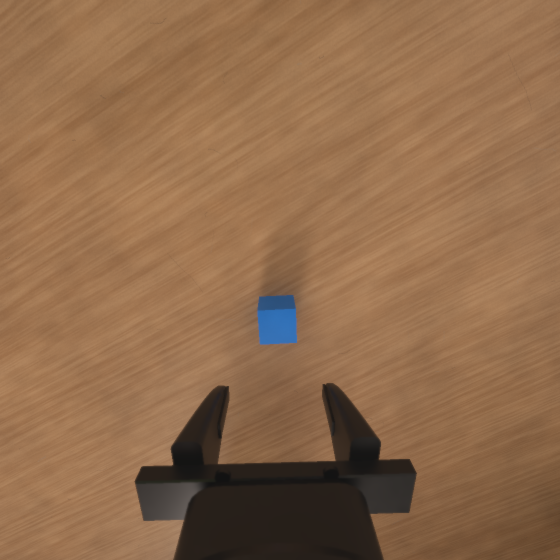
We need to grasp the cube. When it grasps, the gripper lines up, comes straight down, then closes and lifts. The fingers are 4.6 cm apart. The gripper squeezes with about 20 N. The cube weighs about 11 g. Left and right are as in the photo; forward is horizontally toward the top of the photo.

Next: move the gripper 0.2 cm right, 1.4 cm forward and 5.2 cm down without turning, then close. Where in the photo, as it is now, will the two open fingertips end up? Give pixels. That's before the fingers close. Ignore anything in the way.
(242, 319) and (312, 318)

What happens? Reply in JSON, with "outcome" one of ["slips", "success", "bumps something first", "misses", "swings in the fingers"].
{"outcome": "success"}

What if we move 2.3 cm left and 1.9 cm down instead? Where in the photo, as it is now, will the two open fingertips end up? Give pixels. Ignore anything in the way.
(192, 369) and (275, 367)
